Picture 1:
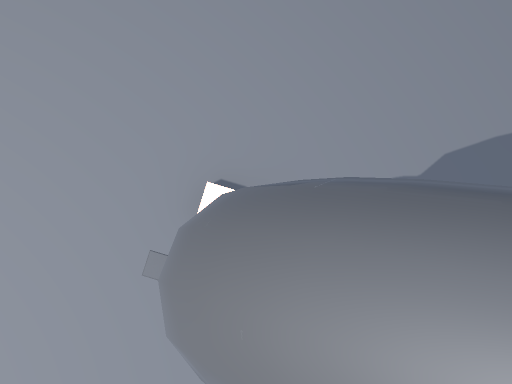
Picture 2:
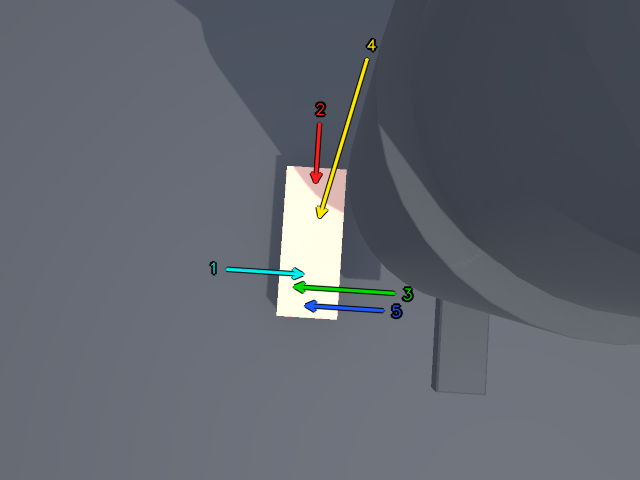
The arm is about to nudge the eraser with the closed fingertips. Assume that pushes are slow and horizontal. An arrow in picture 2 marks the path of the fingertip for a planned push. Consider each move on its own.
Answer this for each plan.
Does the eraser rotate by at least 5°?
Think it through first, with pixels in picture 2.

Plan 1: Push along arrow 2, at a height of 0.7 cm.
Center of mass: (312, 242)
Path: (319, 123) to (315, 181)
The line of the push goes through the center of mass.
That leaves almost no lever to turn it.
Answer: No.

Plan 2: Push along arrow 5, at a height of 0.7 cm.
Center of mass: (312, 242)
Path: (382, 310) to (306, 305)
Looking along the push, its line passes 2.3 cm left of the center of mass.
Pushing on the left turns it clockwise.
Answer: Yes.

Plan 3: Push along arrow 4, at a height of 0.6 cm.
Center of mass: (312, 242)
Path: (367, 59) to (319, 216)
The line of the push goes through the center of mass.
That leaves almost no lever to turn it.
Answer: No.
